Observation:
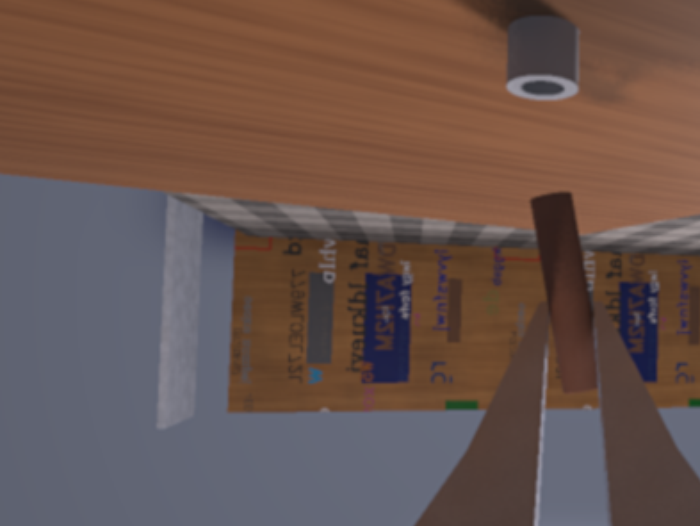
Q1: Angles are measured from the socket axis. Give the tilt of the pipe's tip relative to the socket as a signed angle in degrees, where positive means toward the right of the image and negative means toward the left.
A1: -11°
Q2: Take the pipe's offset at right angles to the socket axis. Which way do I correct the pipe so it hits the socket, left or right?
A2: left
